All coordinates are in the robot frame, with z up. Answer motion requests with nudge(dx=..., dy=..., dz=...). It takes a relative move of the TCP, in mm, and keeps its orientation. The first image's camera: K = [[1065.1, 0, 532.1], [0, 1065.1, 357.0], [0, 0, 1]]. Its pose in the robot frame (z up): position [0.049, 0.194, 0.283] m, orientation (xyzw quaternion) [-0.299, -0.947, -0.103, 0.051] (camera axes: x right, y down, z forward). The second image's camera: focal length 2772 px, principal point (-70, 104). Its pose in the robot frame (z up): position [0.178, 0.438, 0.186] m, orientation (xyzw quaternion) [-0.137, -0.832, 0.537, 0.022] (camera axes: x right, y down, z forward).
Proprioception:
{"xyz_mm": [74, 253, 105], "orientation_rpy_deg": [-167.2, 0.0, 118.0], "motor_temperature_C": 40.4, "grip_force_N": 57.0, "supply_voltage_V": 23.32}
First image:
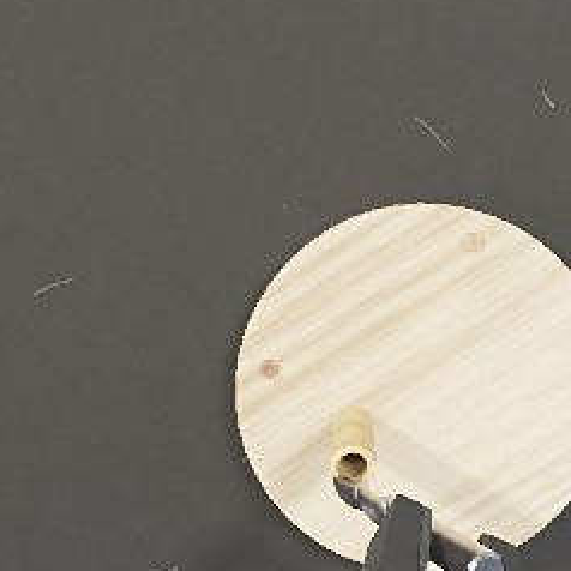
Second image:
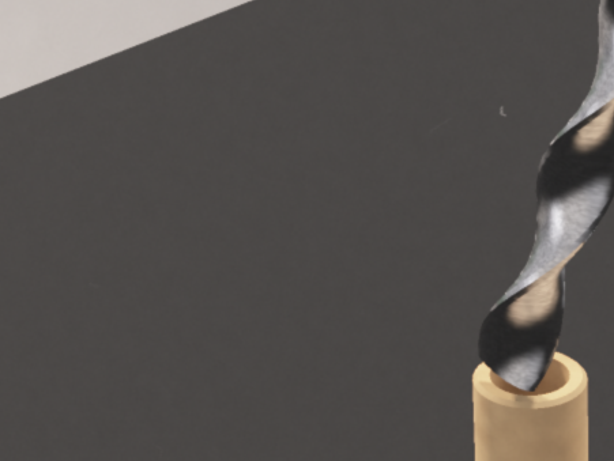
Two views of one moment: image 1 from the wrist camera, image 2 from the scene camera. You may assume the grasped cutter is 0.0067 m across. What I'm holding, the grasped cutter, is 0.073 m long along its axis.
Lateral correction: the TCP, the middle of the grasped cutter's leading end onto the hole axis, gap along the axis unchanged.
nudge(dx=-3, dy=-2, dz=0)
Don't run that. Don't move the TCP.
nudge(dx=0, dy=0, dz=0)
